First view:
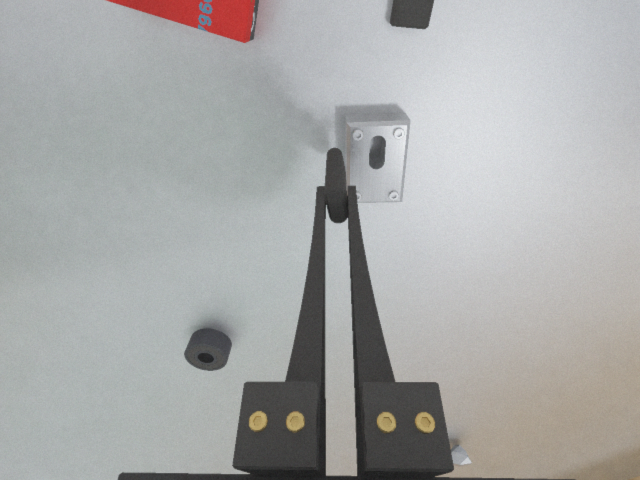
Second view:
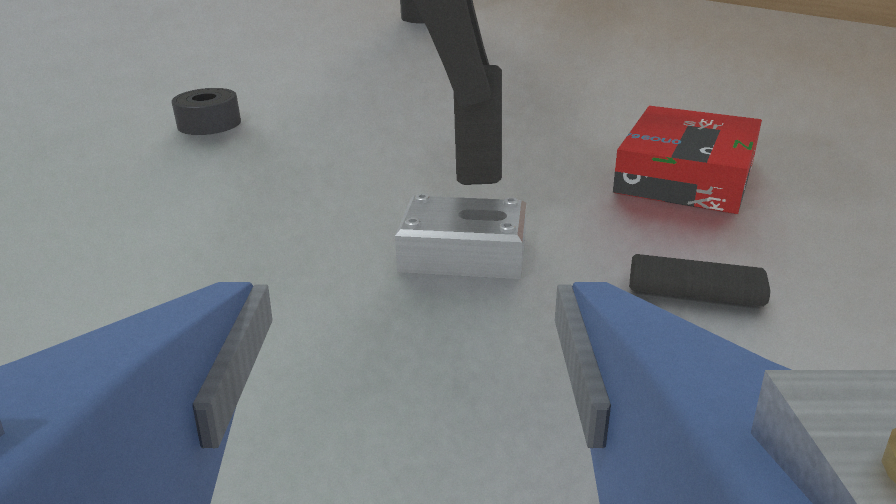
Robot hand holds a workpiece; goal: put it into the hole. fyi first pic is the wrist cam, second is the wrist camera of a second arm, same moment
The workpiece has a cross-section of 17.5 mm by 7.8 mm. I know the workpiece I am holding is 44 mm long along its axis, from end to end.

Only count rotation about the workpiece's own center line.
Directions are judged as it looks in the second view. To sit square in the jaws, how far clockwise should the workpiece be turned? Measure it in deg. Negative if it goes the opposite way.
+10
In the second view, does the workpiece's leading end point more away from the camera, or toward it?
away
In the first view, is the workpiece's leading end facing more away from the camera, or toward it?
away
